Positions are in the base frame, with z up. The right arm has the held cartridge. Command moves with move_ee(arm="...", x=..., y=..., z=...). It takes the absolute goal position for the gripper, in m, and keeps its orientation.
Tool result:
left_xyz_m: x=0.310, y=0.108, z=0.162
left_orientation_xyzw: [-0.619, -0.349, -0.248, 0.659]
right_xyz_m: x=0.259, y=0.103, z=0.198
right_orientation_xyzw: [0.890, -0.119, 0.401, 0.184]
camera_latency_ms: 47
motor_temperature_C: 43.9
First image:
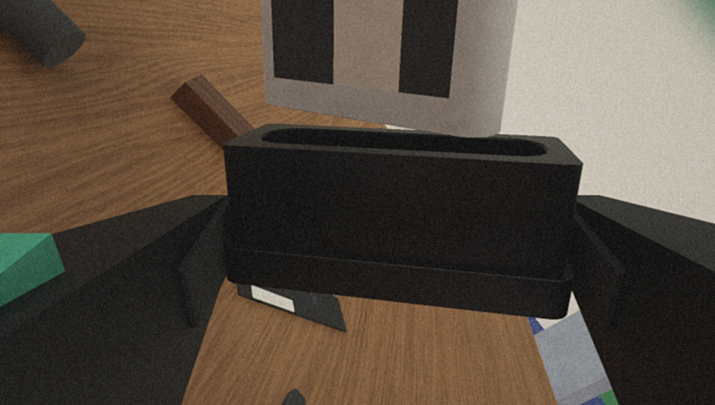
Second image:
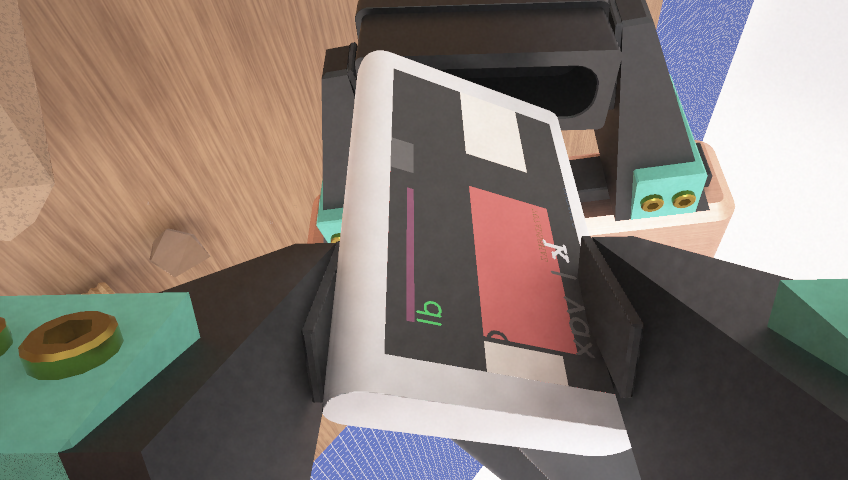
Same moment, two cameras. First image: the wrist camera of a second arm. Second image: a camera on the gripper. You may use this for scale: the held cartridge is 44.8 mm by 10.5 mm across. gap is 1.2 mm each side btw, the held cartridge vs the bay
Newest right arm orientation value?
[0.890, -0.119, 0.401, 0.184]

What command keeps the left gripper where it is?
move_ee(arm="left", x=0.310, y=0.108, z=0.162)
